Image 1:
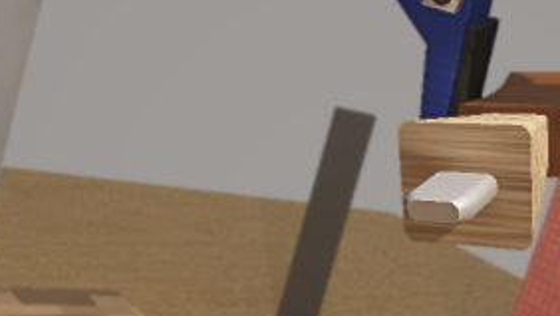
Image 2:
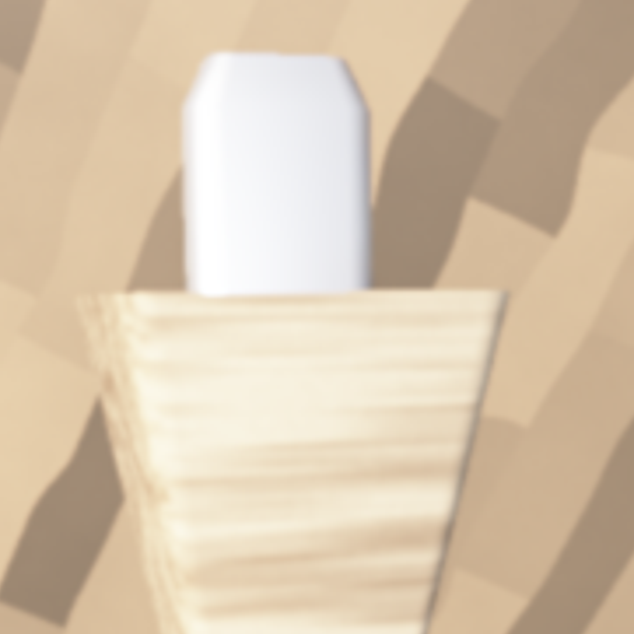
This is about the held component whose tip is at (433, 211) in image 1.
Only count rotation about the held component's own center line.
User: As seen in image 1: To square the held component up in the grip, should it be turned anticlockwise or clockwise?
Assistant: clockwise
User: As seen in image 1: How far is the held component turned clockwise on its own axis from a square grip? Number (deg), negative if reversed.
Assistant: -16.0
